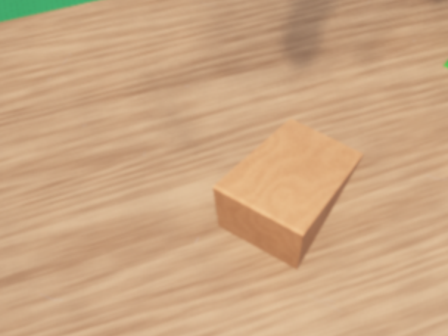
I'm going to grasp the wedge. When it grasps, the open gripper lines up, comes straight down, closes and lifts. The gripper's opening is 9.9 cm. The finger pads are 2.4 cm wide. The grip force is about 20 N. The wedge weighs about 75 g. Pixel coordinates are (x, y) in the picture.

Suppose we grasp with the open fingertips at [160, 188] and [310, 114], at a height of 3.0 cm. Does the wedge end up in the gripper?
No
